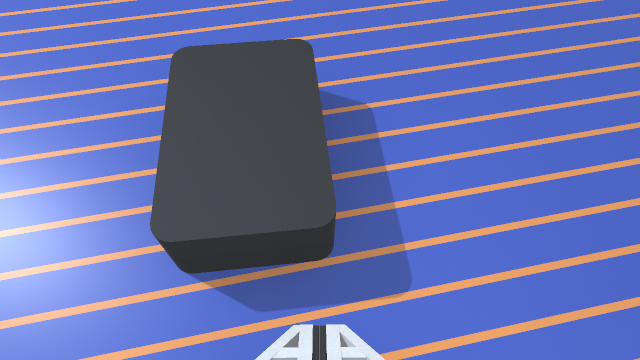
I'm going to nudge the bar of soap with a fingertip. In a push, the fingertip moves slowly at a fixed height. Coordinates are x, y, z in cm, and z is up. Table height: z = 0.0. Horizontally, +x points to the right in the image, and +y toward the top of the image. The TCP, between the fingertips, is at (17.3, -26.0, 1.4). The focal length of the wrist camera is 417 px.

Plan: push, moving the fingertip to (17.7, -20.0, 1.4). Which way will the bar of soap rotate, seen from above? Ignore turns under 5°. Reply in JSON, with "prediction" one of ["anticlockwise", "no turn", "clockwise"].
{"prediction": "anticlockwise"}
